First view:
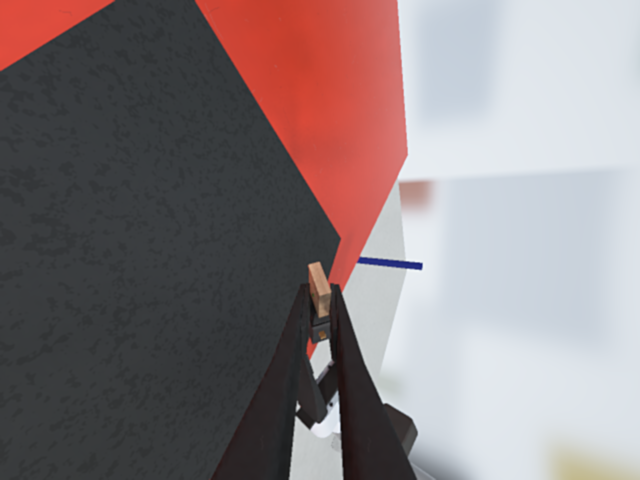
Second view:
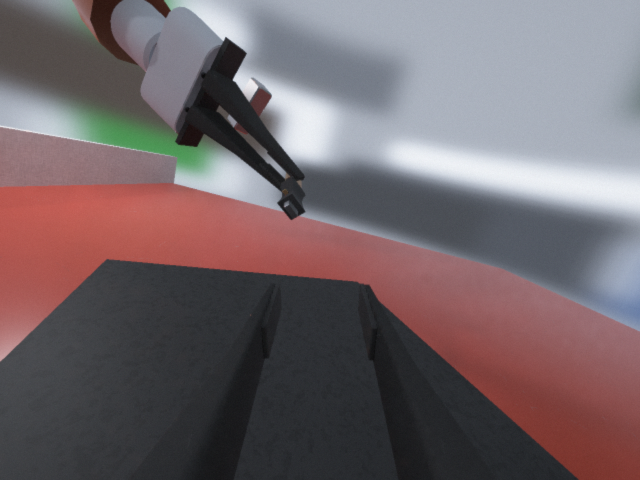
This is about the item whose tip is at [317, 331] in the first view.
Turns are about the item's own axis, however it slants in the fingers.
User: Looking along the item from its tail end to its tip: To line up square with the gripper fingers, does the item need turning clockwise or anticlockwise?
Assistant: clockwise
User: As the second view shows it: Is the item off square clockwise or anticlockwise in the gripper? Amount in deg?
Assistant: 19° clockwise
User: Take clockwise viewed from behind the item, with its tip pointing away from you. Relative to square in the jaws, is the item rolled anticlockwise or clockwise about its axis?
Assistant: anticlockwise
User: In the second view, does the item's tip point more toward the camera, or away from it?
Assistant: toward
